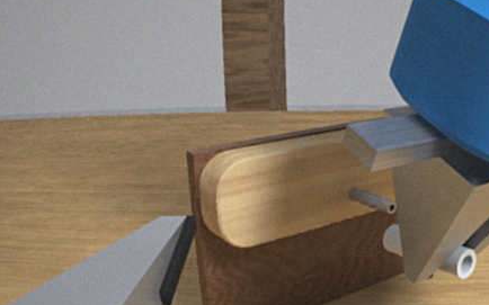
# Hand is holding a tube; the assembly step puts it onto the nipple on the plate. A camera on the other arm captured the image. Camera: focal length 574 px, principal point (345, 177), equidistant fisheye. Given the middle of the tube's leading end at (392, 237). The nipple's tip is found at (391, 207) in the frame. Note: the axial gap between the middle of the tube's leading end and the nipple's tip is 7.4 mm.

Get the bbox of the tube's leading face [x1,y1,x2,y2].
[382, 224, 401, 250]
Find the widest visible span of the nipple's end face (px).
12 px
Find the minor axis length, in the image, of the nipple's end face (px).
8 px
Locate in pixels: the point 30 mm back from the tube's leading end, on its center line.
(460, 261)
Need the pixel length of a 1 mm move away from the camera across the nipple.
1.9
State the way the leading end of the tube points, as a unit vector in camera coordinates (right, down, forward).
[-0.65, -0.18, 0.74]
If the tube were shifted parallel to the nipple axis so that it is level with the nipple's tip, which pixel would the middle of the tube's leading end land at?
(377, 231)
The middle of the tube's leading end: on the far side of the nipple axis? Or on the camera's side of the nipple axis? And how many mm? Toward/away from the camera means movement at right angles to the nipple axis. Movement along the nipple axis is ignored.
Camera's side, 2 mm
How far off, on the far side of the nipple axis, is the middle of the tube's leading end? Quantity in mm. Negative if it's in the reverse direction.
-2
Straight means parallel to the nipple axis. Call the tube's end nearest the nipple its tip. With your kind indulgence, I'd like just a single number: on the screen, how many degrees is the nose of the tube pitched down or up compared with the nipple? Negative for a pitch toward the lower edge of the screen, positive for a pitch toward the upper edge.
-2°
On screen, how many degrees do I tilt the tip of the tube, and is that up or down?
2°, up
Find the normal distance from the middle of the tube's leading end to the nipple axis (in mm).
10 mm
